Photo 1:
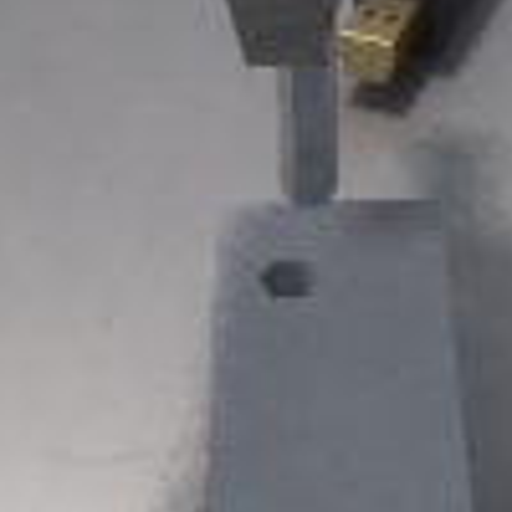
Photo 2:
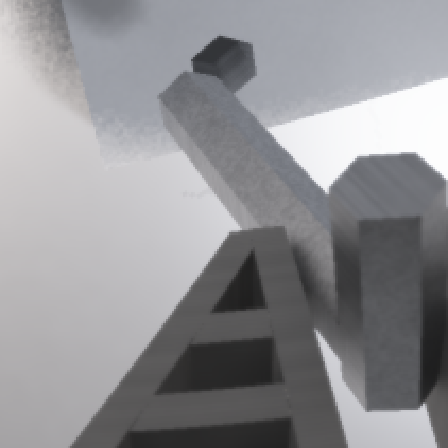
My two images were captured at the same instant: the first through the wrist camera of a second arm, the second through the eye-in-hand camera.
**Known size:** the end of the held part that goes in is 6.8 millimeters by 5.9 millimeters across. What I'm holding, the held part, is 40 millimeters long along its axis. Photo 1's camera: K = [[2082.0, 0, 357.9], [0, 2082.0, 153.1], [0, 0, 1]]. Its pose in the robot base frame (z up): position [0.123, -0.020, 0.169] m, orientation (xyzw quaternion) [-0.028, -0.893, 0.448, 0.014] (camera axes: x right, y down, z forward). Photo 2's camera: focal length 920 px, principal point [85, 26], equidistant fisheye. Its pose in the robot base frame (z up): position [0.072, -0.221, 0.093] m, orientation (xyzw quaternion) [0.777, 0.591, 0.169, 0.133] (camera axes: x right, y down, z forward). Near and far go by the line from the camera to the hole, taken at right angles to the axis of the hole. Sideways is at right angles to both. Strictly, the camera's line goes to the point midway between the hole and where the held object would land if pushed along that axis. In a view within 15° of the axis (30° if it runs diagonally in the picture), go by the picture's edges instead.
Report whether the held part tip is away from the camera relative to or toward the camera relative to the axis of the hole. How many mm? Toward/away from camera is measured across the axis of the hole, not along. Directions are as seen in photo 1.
5.4 mm away
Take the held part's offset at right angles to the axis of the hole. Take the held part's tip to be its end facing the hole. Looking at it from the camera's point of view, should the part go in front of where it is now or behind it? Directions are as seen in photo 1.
front
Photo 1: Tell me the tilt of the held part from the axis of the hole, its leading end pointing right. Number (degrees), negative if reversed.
-0.2
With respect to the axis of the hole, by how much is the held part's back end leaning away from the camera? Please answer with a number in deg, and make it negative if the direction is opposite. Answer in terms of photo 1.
-9.5
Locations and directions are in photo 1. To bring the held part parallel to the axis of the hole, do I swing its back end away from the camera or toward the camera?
away
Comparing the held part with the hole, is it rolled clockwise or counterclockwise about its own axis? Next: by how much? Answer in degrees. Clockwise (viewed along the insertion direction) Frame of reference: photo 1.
0.4° clockwise
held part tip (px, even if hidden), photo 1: [309, 191]
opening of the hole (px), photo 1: [289, 278]
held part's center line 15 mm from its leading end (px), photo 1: [307, 100]
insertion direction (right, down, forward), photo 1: [0.00, 0.80, 0.60]
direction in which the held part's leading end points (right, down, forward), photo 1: [-0.01, 0.69, 0.72]
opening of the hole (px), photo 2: [224, 66]
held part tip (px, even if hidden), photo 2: [188, 99]
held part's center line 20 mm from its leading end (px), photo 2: [281, 209]
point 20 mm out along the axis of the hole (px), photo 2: [279, 169]
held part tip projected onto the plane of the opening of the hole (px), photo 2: [170, 58]
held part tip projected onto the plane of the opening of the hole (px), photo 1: [310, 249]
